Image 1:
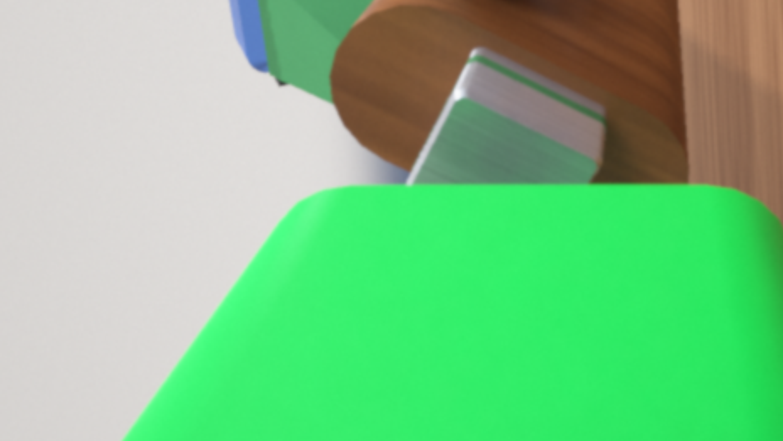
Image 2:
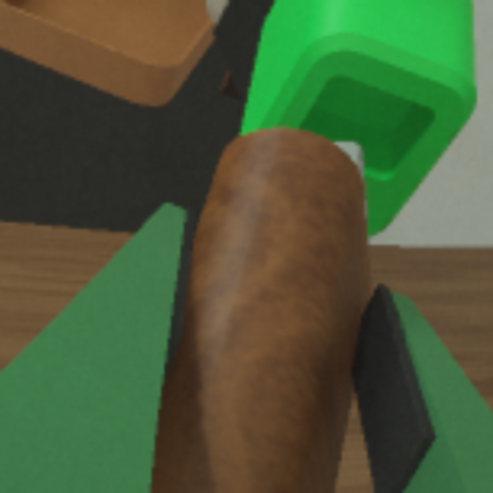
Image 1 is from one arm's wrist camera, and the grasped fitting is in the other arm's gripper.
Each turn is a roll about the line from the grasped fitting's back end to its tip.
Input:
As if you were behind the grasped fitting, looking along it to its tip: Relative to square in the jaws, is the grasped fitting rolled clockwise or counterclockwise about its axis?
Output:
Counterclockwise
